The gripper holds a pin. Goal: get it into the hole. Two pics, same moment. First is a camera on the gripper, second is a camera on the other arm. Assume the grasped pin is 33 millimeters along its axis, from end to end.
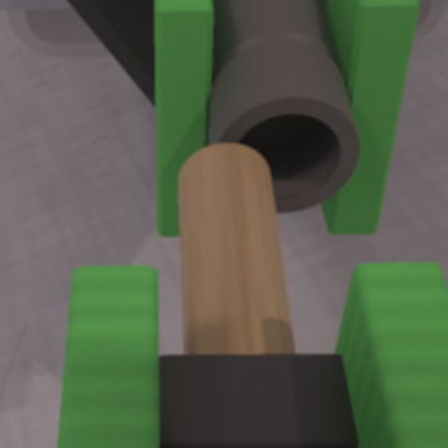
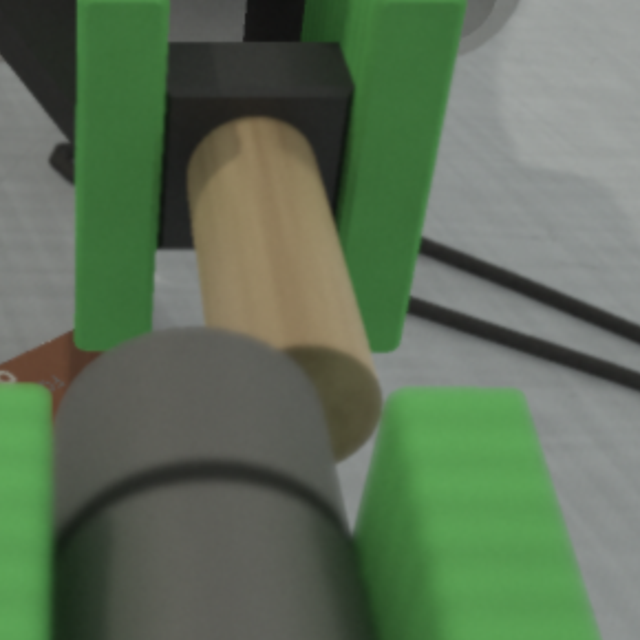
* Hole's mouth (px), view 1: [286, 158]
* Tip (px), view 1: [224, 180]
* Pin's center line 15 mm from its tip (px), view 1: [234, 300]
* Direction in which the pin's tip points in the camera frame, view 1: [0.03, -0.74, 0.67]
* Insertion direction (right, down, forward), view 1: [0.03, -0.74, 0.67]
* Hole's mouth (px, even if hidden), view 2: [187, 437]
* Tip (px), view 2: [299, 411]
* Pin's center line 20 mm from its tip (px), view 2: [259, 215]
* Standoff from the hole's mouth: 0.3 cm
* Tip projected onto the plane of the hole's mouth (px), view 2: [305, 444]
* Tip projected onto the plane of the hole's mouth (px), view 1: [222, 162]
